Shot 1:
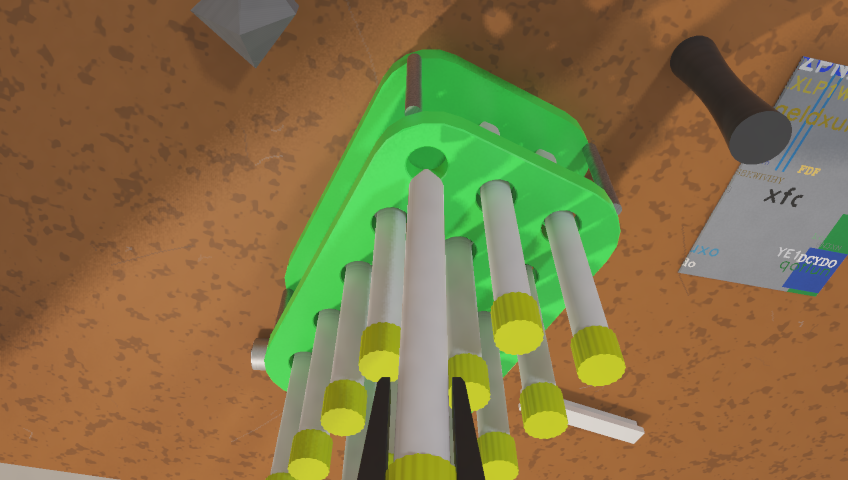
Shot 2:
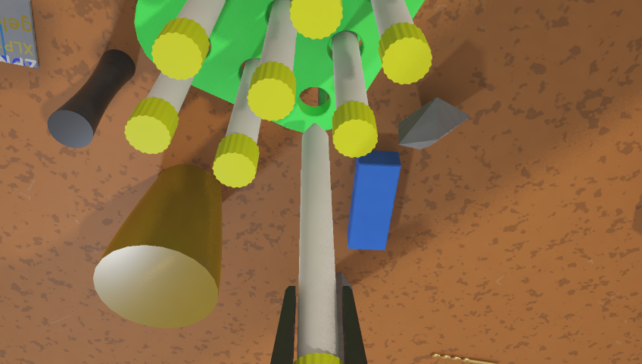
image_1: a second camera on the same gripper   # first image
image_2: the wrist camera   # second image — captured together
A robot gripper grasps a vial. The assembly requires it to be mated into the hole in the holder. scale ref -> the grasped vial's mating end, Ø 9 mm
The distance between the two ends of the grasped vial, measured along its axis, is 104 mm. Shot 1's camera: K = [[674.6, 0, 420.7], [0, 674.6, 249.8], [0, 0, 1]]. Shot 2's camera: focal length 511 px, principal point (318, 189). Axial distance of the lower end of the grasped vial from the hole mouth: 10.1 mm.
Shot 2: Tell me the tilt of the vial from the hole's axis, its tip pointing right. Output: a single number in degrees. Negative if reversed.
-1
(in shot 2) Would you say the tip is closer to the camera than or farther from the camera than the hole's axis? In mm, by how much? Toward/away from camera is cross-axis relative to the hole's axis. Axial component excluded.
3.9 mm farther
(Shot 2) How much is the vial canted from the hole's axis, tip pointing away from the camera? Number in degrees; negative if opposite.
-1
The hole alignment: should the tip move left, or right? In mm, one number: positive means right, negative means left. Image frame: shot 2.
-0.3
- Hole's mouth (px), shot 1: (427, 165)
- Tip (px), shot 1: (426, 172)
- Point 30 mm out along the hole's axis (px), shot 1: (427, 227)
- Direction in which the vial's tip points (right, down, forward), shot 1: [0.01, -0.59, 0.81]
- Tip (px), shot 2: (314, 125)
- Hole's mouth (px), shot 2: (314, 102)
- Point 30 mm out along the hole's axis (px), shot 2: (313, 147)
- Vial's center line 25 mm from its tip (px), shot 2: (315, 168)
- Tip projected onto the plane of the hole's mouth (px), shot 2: (315, 111)
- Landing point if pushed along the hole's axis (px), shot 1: (426, 153)
